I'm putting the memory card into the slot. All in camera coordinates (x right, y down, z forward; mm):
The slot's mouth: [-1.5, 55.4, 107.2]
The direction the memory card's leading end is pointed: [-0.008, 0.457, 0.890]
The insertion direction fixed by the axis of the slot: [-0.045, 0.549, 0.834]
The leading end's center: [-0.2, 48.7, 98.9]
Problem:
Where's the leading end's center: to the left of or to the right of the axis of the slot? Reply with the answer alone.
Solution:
right
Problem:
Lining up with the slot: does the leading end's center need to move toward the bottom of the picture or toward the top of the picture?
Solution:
down
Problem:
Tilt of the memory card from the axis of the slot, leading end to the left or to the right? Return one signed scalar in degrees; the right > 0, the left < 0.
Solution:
2
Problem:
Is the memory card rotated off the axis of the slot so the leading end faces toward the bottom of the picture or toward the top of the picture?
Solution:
up
